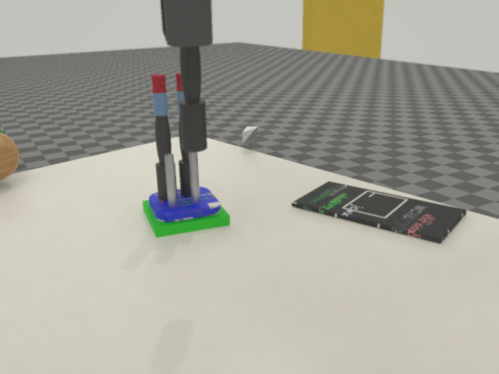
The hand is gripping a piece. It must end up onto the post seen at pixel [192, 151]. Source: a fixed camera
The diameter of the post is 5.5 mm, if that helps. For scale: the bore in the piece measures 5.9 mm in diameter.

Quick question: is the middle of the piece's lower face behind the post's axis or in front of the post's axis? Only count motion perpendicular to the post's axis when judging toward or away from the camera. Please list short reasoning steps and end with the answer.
Lower end at (194, 148), post at (192, 151)
Gap along the axis ≈ 19.5 mm
Pushed straight on, it lands at (196, 186)
Its miss has a component of 34.0 px toward the viewer
Scale that way ≈ 0.55 px/mm
Offset = 34.0 / 0.55 = 61.8 mm
Answer: in front
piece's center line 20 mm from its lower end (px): (192, 107)
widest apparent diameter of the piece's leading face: 25 px
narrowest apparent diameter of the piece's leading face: 8 px
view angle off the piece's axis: 71°
